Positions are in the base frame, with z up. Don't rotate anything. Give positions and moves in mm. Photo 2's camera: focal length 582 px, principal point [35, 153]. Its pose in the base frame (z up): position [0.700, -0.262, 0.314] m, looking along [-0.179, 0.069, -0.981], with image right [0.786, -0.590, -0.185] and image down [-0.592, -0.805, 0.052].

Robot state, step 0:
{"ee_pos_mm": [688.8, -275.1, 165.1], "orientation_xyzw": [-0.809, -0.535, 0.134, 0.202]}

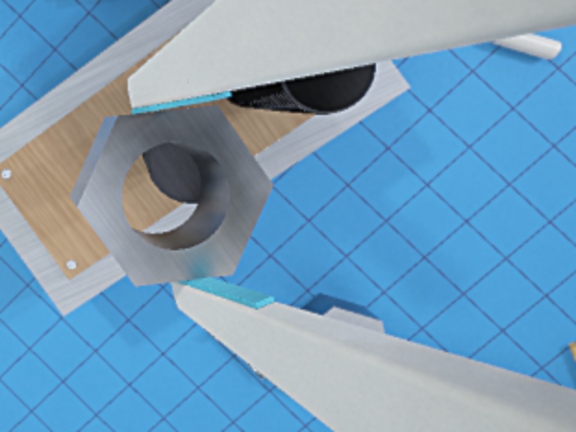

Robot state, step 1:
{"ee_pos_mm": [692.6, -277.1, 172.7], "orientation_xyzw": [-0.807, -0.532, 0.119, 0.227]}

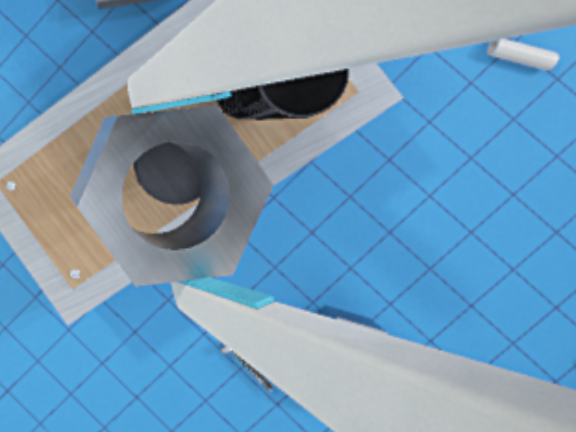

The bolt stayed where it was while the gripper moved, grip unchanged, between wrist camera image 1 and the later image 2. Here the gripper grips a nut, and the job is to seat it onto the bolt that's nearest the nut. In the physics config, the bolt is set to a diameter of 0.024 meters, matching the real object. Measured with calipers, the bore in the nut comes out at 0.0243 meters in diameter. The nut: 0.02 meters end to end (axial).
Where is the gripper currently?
[692.6, -277.1, 172.7]

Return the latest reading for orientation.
[-0.807, -0.532, 0.119, 0.227]

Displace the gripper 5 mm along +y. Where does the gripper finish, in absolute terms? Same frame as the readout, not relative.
[692.6, -272.1, 172.7]

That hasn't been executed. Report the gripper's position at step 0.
[688.8, -275.1, 165.1]
